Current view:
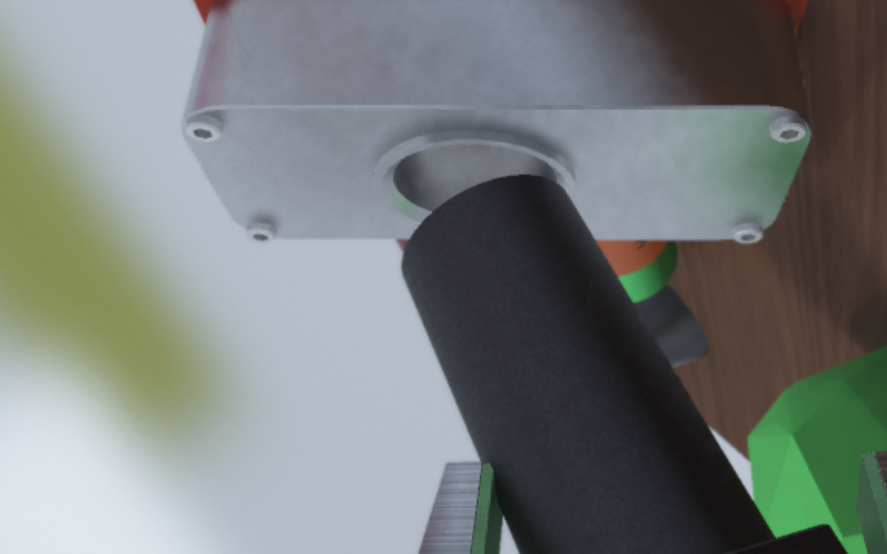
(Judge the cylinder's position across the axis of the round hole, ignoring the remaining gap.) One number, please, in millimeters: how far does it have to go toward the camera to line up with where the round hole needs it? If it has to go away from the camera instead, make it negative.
-17.5 mm

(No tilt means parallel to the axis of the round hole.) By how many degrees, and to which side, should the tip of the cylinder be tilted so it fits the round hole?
24° to the right

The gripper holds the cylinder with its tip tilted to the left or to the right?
The tip is tilted to the left.

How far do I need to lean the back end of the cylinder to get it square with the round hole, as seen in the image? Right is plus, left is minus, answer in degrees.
-24°

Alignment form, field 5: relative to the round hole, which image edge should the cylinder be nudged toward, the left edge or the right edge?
Left edge

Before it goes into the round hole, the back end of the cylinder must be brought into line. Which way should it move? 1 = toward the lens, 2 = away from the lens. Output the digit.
2

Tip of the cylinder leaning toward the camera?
No
